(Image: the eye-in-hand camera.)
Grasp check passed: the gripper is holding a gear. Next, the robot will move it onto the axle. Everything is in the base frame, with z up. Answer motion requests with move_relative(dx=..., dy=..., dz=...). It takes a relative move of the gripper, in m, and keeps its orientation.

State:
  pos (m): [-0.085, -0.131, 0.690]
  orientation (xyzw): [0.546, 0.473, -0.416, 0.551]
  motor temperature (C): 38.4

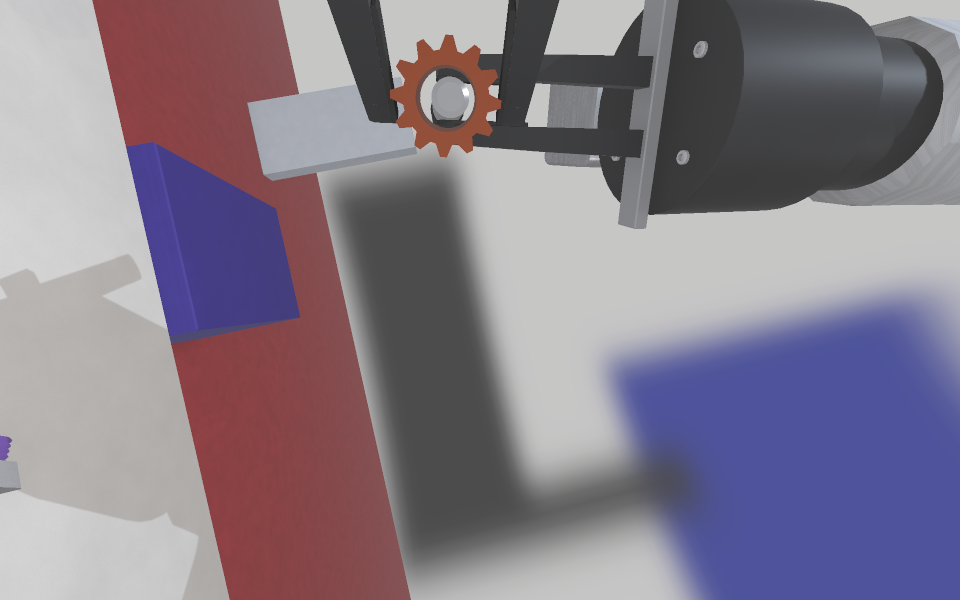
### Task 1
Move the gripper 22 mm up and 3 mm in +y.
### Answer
move_relative(dx=0.000, dy=0.003, dz=0.022)
